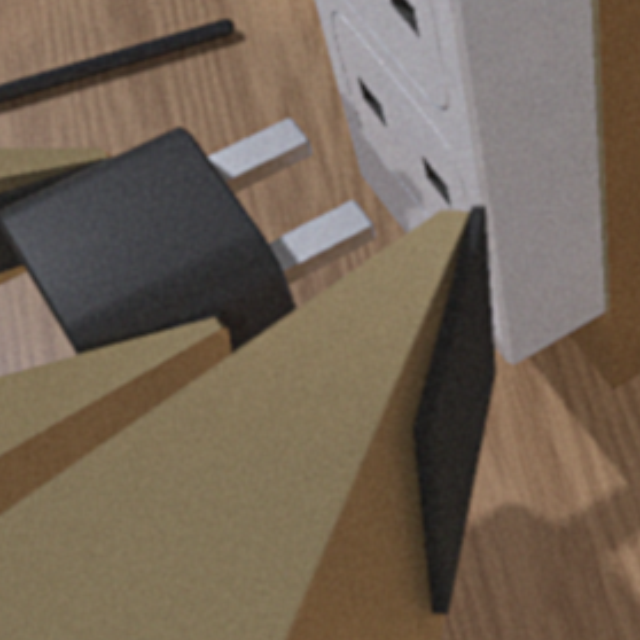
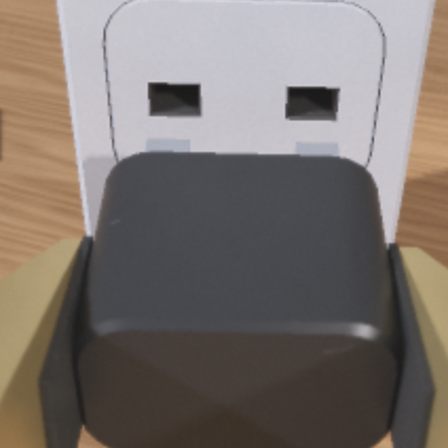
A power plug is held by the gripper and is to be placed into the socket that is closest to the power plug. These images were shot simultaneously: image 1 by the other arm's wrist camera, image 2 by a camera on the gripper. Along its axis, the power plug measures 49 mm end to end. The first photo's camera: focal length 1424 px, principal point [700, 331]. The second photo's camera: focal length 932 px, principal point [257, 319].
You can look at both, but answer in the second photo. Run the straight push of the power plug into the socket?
Yes. It's lined up and straight, so push it straight in.
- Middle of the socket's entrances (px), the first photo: [403, 141]
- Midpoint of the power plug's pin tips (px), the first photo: [333, 176]
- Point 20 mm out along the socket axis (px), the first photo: [299, 193]
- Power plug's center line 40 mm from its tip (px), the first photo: [110, 288]
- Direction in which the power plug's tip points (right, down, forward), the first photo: [0.80, -0.49, 0.35]
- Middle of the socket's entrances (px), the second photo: [243, 102]
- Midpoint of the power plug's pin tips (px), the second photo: [242, 150]
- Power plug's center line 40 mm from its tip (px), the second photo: [238, 340]
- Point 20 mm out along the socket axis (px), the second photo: [242, 175]
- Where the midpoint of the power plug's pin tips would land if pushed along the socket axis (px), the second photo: [243, 102]
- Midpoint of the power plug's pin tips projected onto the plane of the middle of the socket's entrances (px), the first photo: [403, 141]
